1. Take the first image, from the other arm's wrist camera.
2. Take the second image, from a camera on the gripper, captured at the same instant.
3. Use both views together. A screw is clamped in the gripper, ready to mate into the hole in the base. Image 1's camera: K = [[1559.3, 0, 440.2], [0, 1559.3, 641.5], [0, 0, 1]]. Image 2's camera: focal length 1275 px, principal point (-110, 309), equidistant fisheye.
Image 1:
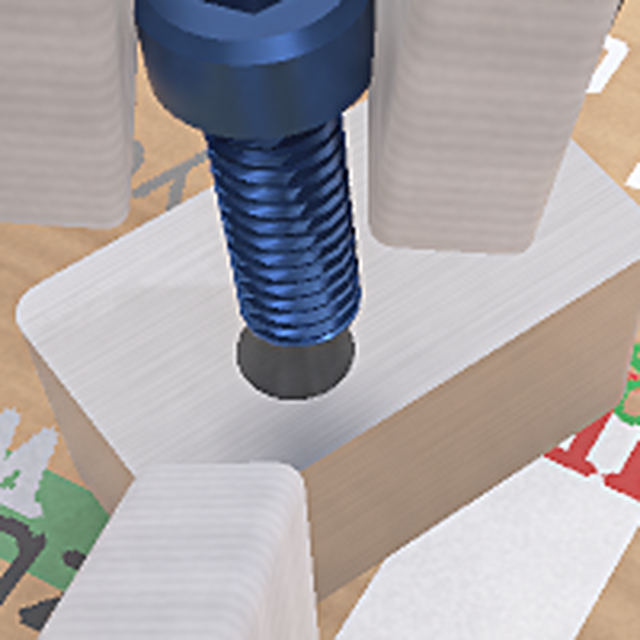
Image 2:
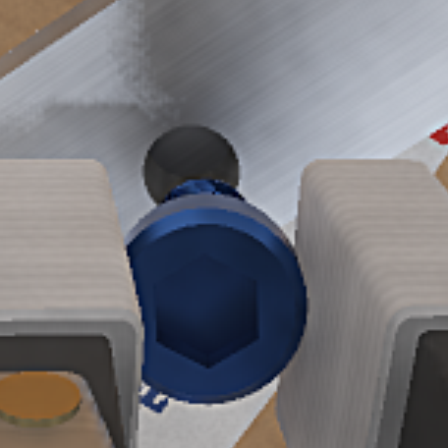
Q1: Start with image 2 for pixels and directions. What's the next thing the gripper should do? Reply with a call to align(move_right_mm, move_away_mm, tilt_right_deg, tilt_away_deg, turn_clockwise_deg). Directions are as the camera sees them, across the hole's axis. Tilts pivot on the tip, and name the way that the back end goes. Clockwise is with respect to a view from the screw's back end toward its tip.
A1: align(-0.9, -2.8, 1, 6, 0)
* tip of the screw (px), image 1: (300, 303)
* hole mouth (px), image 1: (295, 350)
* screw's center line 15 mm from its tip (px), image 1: (278, 158)
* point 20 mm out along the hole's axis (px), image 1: (274, 192)
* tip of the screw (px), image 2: (205, 226)
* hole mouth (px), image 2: (191, 172)
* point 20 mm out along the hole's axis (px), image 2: (196, 231)
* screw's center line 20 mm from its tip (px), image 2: (206, 277)
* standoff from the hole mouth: 10 mm
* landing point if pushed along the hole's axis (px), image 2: (202, 197)
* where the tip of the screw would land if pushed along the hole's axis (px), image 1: (309, 376)
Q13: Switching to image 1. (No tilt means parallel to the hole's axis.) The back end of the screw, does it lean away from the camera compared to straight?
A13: Yes
